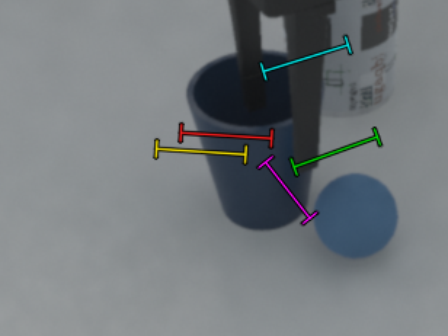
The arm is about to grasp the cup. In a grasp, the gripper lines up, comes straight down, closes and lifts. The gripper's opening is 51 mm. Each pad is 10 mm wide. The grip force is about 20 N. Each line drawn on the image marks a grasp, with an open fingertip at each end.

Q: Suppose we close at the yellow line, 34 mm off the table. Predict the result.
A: It's held firmly, and lifts cleanly.
